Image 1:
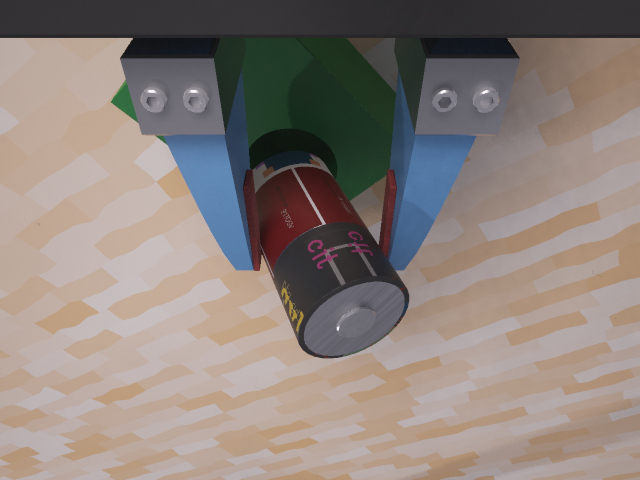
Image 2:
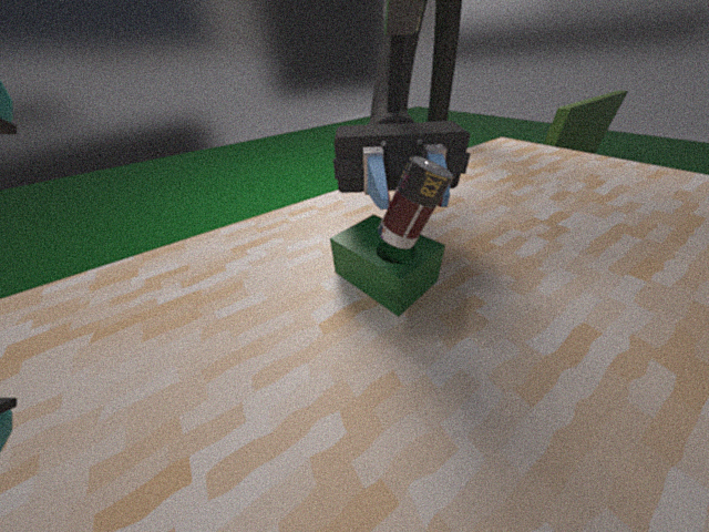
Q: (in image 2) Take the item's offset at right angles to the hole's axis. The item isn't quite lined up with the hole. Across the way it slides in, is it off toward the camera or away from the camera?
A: away

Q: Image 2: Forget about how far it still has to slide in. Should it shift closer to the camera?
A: Yes

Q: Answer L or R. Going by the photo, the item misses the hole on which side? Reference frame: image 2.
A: L

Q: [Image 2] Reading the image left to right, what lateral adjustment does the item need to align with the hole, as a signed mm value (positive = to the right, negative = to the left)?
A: +0.8 mm

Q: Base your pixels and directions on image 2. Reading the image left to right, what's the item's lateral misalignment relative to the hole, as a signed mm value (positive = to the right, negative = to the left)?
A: -0.8 mm

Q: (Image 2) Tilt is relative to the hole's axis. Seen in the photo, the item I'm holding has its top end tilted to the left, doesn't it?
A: No
